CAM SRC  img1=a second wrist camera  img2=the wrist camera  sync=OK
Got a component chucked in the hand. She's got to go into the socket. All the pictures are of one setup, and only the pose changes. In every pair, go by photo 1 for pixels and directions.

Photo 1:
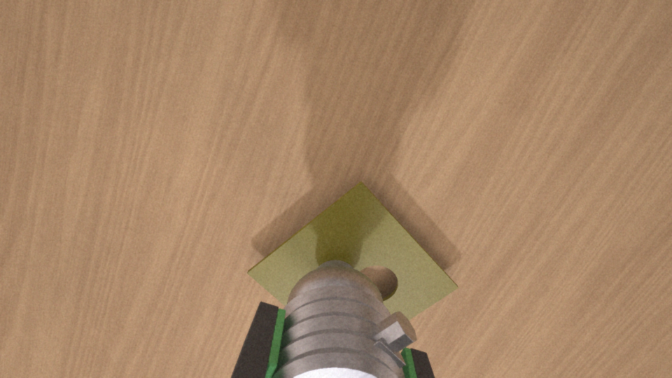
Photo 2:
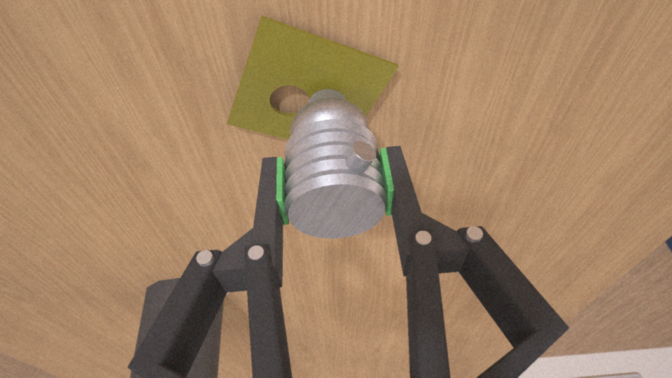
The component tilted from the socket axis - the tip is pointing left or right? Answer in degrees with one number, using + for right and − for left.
0
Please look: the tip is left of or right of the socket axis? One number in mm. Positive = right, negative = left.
-14.4
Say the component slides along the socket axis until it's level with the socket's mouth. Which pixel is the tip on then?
(335,271)

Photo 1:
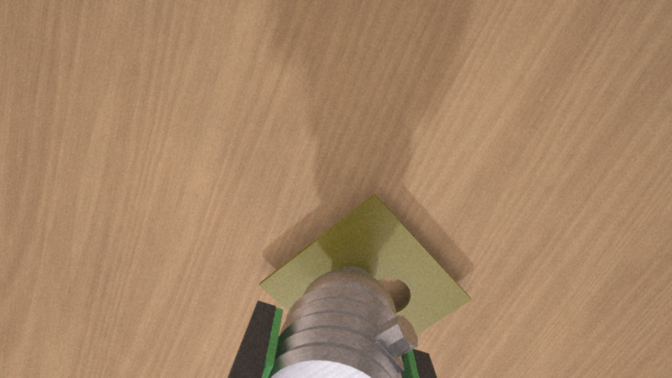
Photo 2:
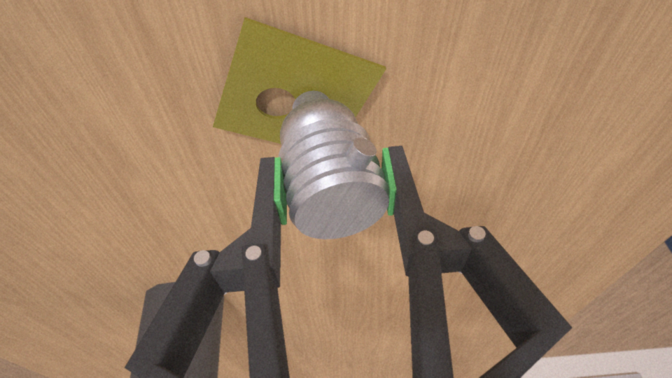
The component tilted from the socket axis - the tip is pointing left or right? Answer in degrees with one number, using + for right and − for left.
8
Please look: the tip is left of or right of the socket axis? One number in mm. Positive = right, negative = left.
-12.0
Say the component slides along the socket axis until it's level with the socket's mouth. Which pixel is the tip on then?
(352,282)
